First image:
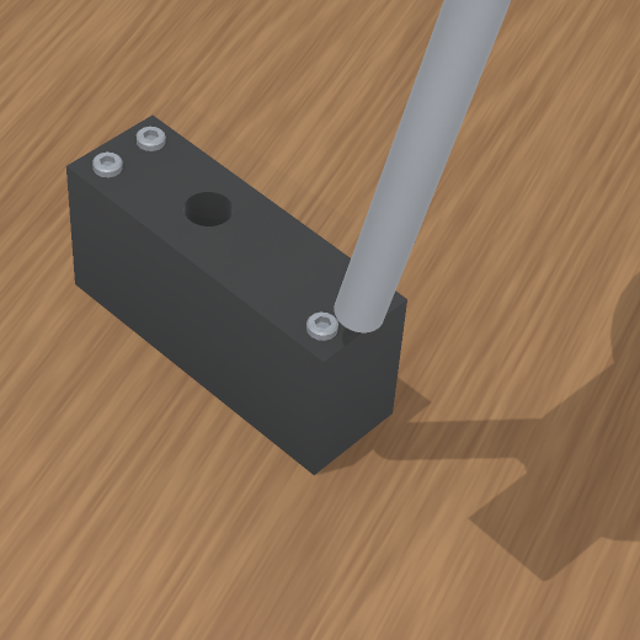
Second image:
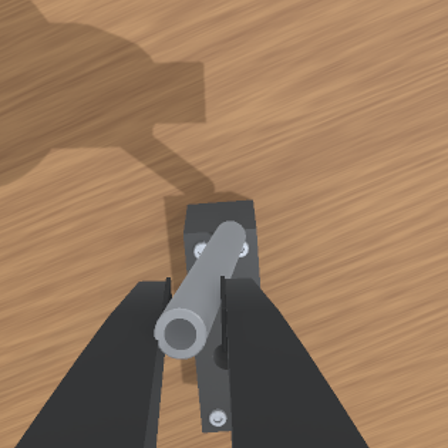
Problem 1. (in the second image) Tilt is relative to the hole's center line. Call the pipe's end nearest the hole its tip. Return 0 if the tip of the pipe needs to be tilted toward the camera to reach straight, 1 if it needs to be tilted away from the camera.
0
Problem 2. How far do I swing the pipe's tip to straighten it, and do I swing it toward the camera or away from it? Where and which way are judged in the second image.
9°, toward the camera
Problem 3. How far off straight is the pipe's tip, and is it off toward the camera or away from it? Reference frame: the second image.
9°, away from the camera
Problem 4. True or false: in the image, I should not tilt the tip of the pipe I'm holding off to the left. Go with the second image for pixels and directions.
False
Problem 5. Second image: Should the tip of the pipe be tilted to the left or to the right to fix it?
The tip should be tilted to the left.
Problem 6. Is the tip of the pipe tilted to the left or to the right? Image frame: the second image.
The tip is tilted to the right.
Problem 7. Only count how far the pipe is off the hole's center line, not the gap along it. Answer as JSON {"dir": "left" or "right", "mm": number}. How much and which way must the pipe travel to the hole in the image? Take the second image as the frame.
{"dir": "left", "mm": 1}
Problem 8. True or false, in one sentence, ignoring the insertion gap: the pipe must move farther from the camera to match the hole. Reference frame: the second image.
True, it must move farther from the camera.
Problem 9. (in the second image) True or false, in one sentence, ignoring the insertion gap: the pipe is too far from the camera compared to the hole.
False, it is not too far from the camera.
